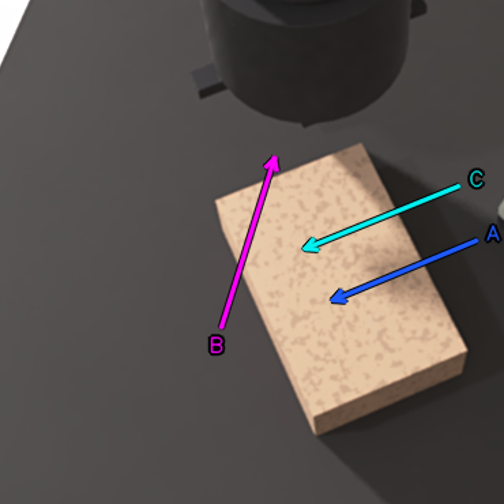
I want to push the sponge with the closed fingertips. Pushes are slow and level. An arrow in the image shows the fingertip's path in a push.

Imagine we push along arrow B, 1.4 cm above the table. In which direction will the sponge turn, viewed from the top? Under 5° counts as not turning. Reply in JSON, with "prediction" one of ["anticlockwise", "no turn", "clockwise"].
{"prediction": "clockwise"}
